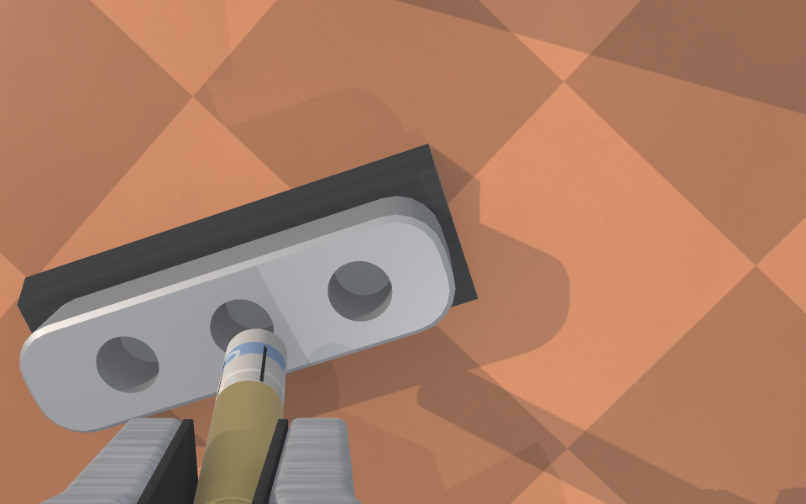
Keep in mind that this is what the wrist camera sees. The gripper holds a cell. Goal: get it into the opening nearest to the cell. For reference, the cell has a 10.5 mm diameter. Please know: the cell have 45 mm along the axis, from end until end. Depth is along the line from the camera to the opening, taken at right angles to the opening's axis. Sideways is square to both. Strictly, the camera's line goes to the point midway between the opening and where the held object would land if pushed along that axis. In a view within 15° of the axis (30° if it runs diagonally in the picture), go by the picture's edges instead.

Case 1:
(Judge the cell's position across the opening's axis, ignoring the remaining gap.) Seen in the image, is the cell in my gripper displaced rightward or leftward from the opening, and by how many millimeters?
Rightward, 4.2 mm

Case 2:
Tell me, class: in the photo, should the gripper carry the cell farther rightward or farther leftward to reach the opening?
It should carry it farther leftward.

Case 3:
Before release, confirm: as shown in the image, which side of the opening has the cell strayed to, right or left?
Right

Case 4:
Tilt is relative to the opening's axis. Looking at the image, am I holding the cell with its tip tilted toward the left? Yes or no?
Yes

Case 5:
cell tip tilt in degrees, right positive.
-6.9
